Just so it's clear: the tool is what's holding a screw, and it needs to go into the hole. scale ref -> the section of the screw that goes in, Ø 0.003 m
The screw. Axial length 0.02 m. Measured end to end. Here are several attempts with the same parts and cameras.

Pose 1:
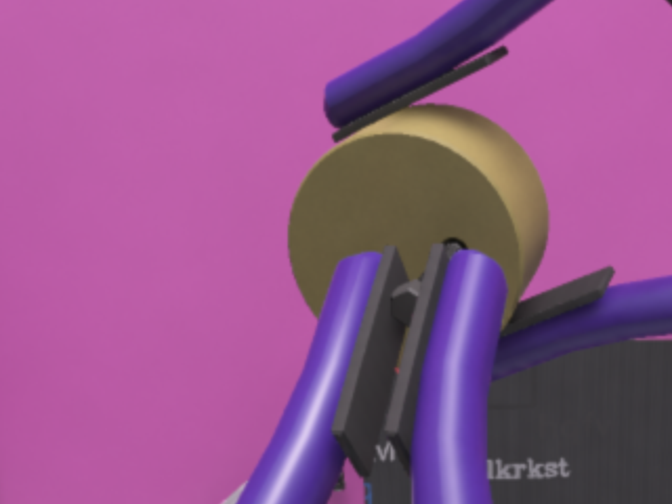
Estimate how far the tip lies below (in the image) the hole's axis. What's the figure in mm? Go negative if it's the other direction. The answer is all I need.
0.0

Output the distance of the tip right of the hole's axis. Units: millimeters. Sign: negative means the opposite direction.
0.1

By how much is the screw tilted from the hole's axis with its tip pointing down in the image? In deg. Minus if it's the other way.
0

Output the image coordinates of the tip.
[453, 253]

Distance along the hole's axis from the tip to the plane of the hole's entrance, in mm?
0.5 mm

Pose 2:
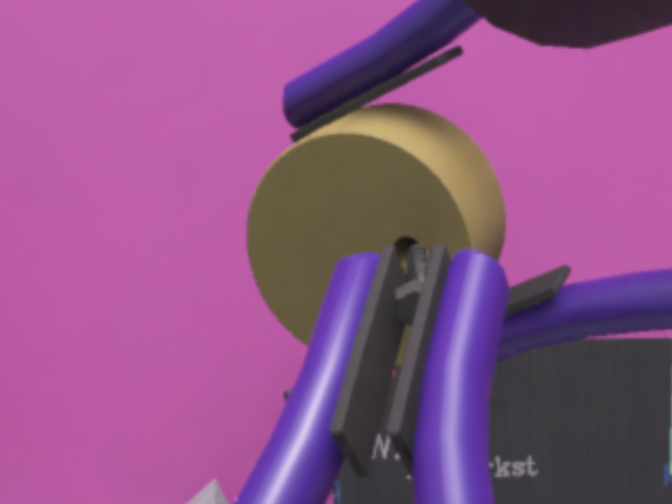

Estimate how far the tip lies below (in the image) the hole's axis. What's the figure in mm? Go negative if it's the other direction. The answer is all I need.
0.2

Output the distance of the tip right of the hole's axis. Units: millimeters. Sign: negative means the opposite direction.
1.8

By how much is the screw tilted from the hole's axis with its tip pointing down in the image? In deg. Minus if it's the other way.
-1

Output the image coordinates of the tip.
[418, 253]

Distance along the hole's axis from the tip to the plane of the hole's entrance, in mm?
0.5 mm

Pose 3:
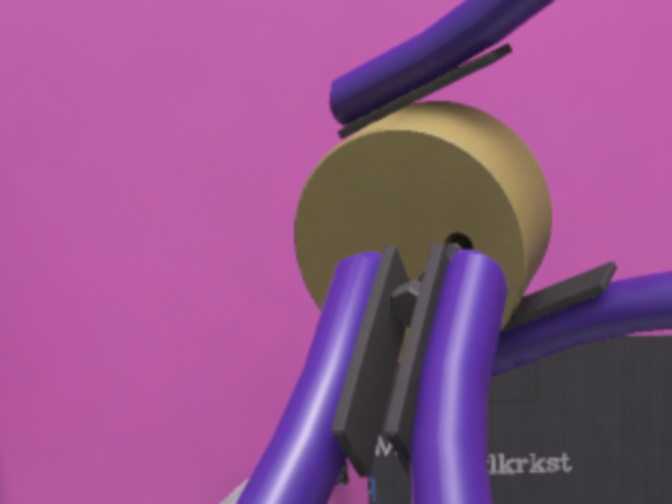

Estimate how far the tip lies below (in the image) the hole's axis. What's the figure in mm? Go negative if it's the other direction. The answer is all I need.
0.0

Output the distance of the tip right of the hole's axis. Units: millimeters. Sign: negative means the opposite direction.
0.0

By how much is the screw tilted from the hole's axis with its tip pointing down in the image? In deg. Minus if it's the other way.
0

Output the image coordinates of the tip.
[453, 253]

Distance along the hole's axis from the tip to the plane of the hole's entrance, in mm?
2.6 mm

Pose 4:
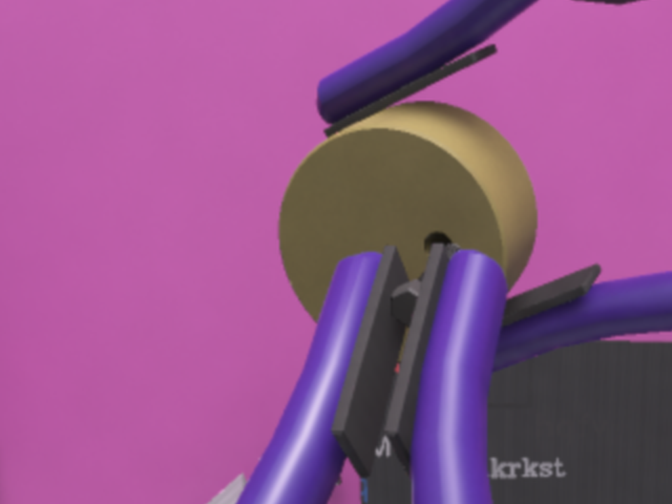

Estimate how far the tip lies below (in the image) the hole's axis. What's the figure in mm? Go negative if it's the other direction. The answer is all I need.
0.4

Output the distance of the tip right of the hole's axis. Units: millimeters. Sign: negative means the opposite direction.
2.8

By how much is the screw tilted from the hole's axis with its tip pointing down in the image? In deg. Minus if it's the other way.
-1

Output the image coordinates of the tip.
[453, 253]

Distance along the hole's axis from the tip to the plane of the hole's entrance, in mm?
2.0 mm

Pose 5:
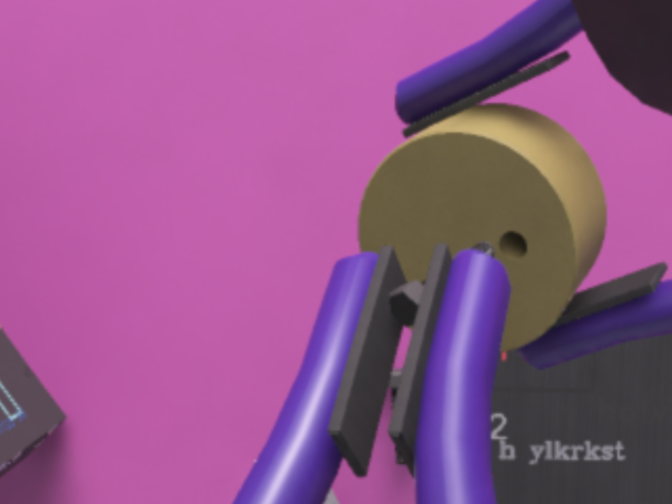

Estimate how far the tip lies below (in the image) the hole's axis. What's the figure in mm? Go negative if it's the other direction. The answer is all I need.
-3.1

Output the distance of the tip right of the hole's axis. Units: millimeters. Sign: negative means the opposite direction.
0.0

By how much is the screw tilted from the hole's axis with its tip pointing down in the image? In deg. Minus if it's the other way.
-1

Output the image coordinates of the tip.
[486, 251]

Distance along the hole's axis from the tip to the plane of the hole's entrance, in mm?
10.9 mm
